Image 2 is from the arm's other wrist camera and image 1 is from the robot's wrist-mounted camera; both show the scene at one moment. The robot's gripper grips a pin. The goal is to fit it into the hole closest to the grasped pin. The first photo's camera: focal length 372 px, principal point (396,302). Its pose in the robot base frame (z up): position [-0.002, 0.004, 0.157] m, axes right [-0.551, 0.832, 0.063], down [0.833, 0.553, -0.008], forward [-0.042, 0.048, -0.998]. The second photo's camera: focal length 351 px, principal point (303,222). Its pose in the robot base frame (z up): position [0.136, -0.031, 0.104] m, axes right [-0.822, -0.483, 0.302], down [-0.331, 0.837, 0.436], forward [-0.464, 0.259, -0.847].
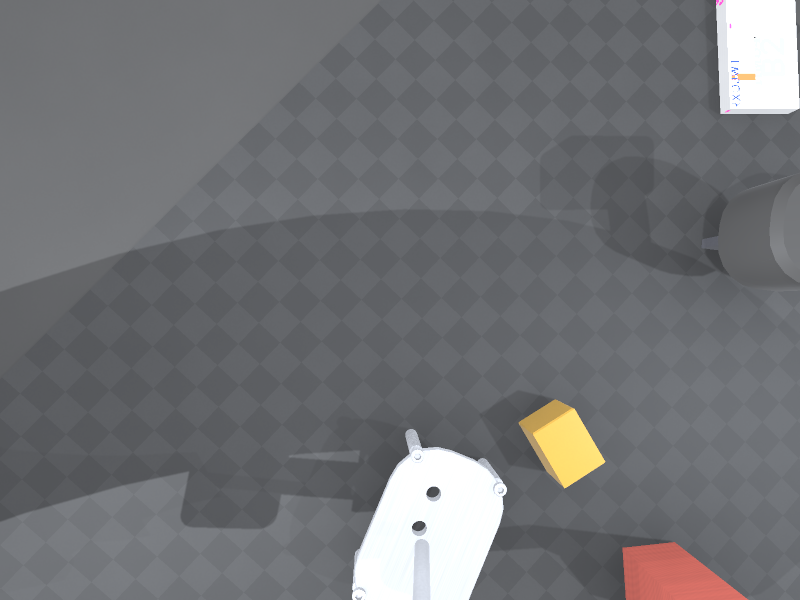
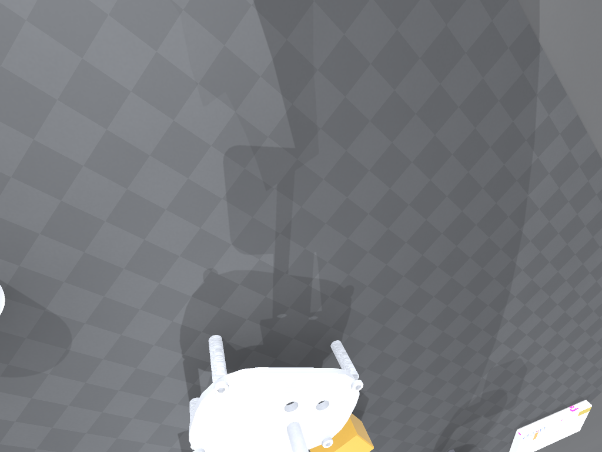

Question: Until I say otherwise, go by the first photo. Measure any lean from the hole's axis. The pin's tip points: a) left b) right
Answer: b

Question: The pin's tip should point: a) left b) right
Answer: a

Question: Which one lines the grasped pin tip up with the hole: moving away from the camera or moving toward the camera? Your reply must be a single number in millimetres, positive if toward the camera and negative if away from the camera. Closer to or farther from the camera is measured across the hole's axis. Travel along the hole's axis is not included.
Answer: 1.4

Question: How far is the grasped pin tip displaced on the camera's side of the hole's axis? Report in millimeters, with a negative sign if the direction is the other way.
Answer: -1.4
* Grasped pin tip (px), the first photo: (422,545)
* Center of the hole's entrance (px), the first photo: (419,528)
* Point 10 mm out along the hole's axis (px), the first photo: (422,546)
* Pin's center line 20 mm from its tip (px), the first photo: (421,591)
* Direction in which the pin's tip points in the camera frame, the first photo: [0.07, -0.01, 1.00]
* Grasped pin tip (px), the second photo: (293,426)
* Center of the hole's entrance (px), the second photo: (291,406)
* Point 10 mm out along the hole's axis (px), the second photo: (299,432)
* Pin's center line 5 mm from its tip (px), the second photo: (296,439)
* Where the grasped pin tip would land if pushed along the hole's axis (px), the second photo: (287,408)
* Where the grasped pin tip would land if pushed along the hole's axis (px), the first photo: (419,532)

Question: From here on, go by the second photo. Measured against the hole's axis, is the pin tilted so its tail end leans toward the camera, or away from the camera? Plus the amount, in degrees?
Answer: Toward, 8°
